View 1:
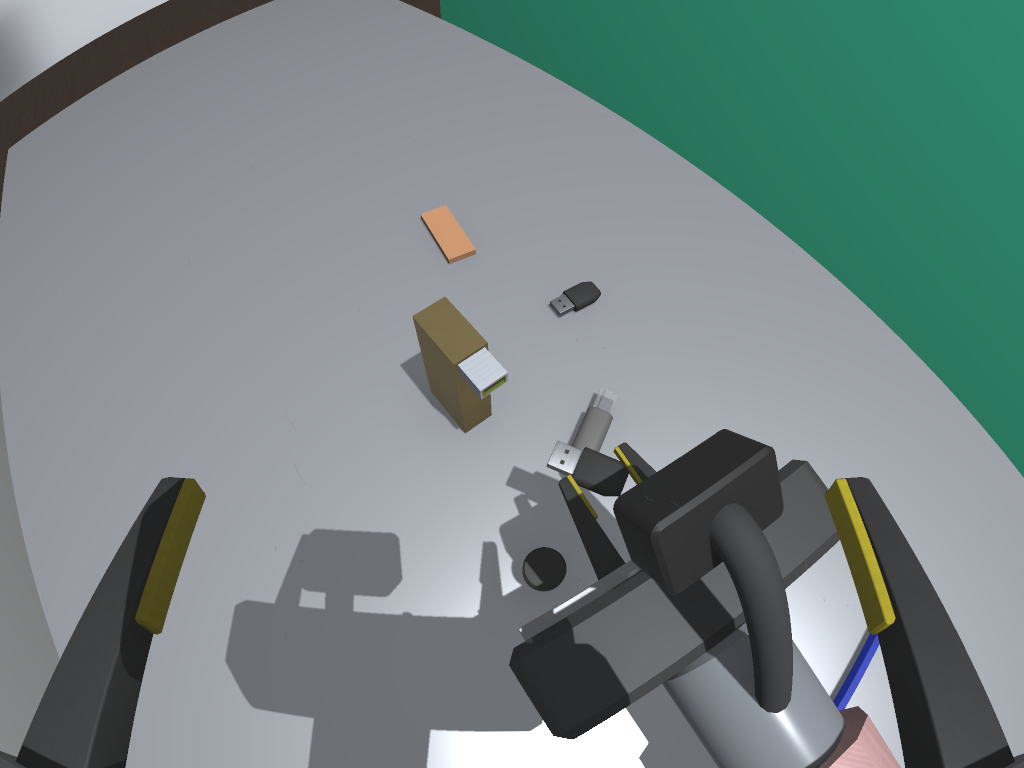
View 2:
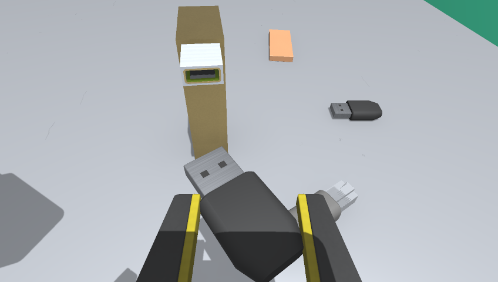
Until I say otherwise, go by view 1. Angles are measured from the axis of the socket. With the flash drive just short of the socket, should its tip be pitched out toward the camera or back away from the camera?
Back away from the camera

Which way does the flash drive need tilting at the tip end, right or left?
Right

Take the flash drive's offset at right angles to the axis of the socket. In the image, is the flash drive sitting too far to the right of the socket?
No

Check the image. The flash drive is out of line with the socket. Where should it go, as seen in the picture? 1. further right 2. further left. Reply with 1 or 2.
1

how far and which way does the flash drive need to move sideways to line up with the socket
0.7 mm right
